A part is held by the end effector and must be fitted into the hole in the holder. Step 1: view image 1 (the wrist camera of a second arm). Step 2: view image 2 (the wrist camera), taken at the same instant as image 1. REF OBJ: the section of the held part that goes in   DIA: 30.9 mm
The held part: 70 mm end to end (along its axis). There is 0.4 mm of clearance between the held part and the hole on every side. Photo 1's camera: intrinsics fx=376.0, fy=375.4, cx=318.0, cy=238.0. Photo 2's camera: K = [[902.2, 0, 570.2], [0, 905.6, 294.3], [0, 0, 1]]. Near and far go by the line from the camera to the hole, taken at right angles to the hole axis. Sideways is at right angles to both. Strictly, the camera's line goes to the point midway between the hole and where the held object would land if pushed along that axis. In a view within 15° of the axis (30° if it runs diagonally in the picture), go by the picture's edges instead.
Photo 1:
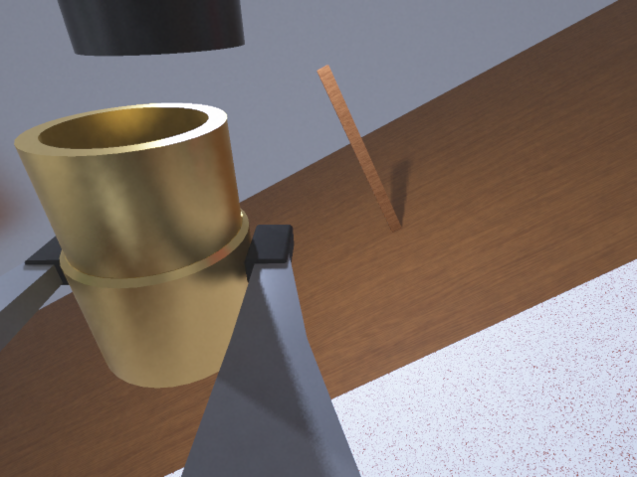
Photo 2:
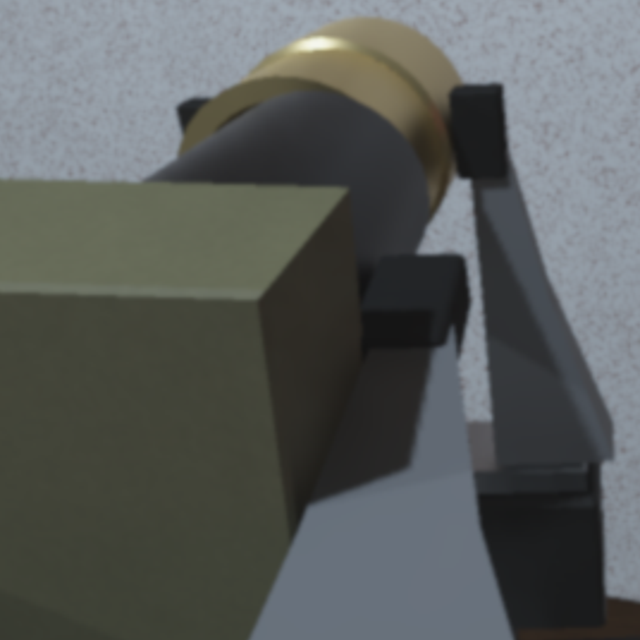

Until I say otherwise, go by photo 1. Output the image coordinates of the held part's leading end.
(164,47)
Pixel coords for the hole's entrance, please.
(129,124)
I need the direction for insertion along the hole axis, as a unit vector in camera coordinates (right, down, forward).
[0.03, 0.85, 0.52]
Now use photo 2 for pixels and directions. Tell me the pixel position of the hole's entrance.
(296,198)
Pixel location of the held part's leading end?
(323,197)
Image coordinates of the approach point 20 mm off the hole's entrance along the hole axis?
(253,244)
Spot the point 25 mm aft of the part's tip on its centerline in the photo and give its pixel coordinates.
(265,264)
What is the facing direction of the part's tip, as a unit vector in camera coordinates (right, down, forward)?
[0.03, -0.41, 0.91]
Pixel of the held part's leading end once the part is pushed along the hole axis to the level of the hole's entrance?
(347,170)
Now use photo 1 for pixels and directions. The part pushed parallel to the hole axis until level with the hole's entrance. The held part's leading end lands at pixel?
(179,118)
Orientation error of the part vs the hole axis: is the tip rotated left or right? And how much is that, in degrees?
0°
